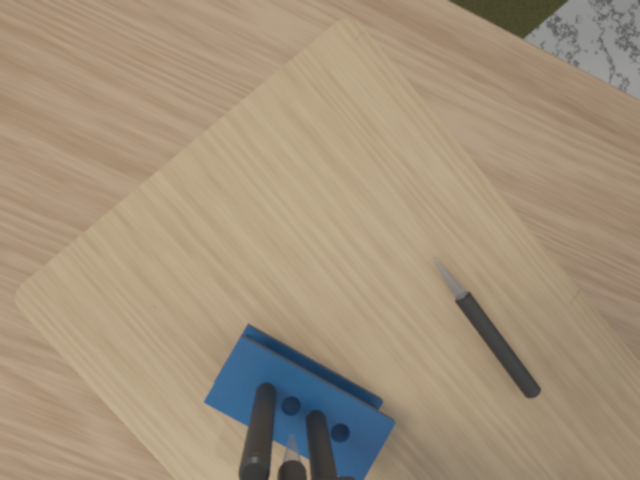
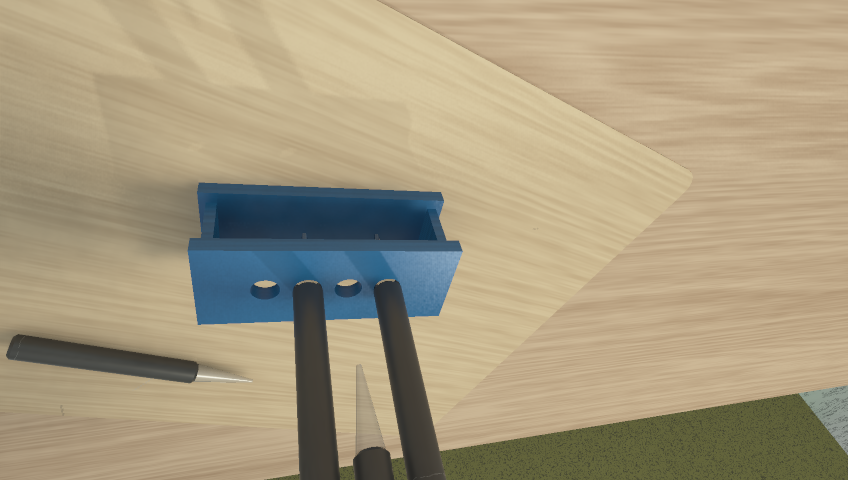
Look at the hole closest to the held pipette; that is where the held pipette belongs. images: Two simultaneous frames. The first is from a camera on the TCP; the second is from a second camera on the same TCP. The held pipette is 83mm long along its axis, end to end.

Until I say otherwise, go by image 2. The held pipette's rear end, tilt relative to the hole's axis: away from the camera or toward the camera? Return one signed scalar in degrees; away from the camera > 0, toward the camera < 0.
0
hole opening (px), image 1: [291, 406]
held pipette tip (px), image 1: [291, 435]
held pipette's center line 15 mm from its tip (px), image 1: [291, 458]
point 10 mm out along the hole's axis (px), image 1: [291, 416]
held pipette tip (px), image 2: [358, 365]
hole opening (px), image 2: [348, 288]
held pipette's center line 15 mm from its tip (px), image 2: [366, 420]
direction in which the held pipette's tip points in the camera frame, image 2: [-0.21, -0.69, 0.69]
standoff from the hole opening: 26 mm
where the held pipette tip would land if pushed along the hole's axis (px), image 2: [348, 288]
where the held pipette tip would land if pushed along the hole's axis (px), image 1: [291, 405]

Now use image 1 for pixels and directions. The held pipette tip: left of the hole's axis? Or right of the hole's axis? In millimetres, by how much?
0 mm
